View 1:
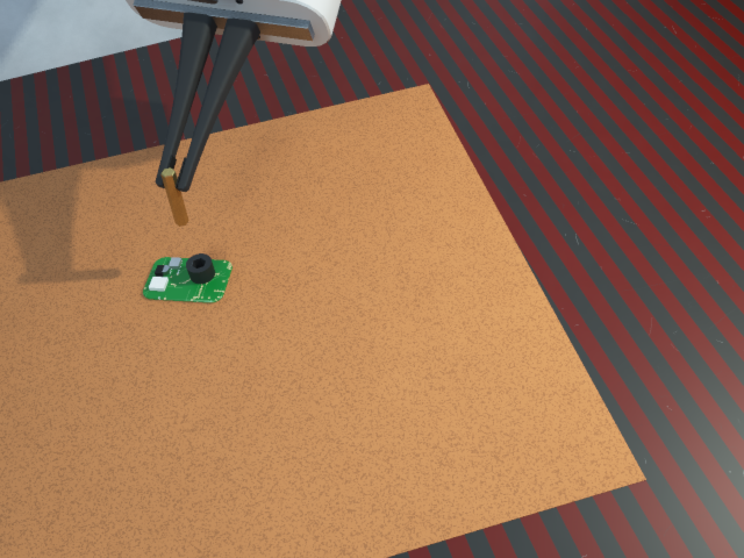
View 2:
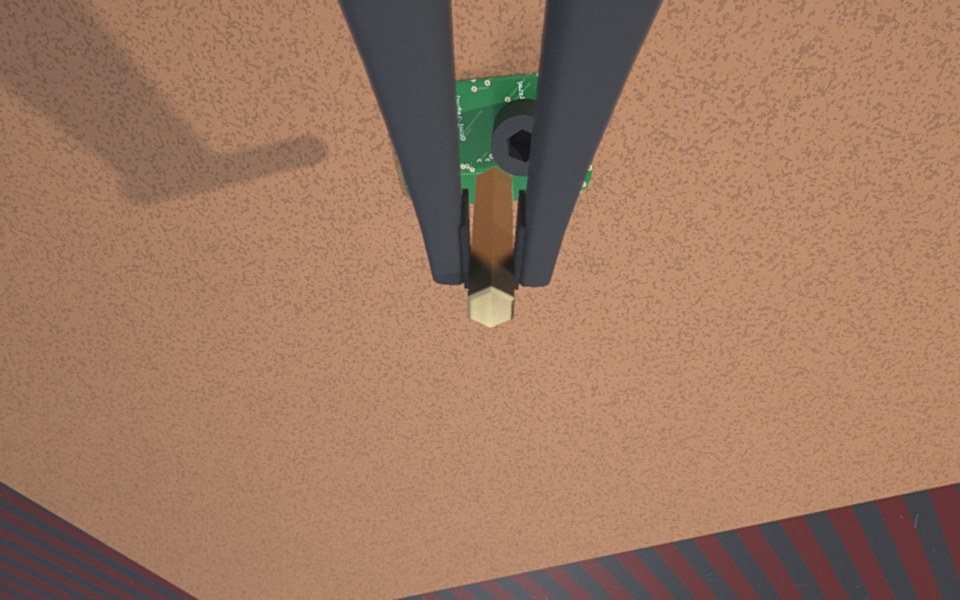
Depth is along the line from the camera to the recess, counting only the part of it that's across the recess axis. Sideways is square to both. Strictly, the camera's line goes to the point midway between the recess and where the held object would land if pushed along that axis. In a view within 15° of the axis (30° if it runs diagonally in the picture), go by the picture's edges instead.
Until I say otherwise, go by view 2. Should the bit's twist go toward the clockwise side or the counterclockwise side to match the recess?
counterclockwise
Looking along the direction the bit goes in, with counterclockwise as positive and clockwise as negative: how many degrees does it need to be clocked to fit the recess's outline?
8°
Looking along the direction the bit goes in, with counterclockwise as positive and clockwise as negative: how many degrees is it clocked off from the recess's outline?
-8°
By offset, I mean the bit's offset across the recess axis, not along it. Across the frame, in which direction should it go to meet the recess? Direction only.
right
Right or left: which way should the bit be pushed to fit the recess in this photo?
It should be pushed to the right.
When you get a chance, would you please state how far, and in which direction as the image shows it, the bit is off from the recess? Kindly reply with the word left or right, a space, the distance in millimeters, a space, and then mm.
left 6 mm
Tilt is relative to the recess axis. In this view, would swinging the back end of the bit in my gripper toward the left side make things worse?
No
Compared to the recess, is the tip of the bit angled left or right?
Left.
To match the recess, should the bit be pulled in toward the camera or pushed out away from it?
Pushed out
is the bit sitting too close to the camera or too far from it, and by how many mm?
too close to the camera, 6 mm
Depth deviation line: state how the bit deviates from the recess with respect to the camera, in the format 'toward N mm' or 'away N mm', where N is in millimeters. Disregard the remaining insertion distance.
toward 6 mm
